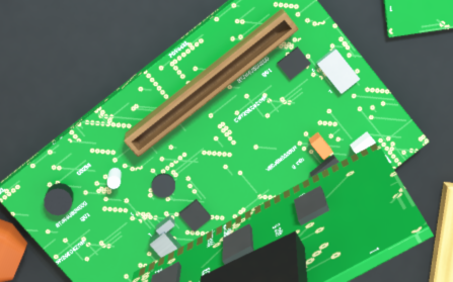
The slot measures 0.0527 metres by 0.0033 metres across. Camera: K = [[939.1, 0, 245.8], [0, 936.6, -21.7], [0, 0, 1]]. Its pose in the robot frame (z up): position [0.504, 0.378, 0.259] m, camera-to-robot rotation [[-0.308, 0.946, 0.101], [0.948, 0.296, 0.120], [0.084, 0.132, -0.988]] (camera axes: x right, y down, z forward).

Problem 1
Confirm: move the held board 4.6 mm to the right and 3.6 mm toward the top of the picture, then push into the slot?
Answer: No. That move goes the wrong way. Swing the held board's rear end 3.7° to the right and 2.5° toward the bottom of the picture, pivoting on its leading end. Twist it 10.0° anticlockwise, as seen from its rear end. Move the held board 4.6 mm to the left and 3.6 mm toward the top of the picture. Then push it straight in.

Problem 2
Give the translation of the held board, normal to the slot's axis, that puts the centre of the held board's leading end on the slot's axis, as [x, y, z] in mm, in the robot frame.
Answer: [-2.0, -5.5, 0.0]

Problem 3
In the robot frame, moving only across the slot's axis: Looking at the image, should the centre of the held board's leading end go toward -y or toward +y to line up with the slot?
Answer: -y

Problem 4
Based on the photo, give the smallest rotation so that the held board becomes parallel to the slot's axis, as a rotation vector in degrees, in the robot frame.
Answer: [-4, 1, 0]

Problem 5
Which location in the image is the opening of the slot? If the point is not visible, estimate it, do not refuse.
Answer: [211, 85]

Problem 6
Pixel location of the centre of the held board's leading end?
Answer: [257, 210]

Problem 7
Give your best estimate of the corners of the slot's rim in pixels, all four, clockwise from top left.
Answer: [130, 141], [284, 19], [291, 28], [138, 150]

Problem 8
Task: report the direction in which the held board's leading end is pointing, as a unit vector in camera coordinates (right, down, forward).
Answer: [-0.02, -0.09, 1.00]

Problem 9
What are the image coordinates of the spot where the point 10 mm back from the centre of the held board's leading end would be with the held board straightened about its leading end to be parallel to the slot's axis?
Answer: [262, 232]
